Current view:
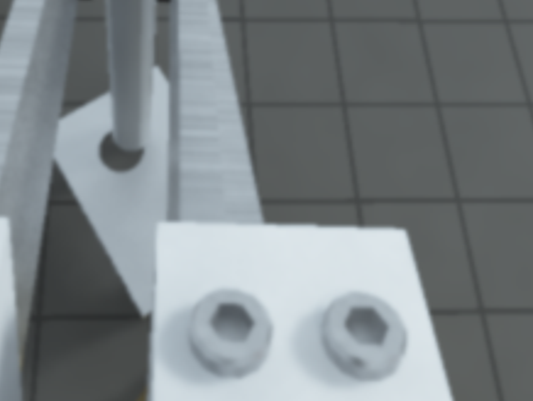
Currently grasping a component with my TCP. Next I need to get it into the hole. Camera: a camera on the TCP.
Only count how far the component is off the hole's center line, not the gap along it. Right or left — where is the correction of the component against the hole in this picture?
Left

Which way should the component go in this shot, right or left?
It should go left.

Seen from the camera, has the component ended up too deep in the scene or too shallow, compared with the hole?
Too deep

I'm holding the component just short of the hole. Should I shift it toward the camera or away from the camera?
I should shift it toward the camera.

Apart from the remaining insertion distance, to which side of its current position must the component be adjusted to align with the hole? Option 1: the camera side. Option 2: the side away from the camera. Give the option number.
1
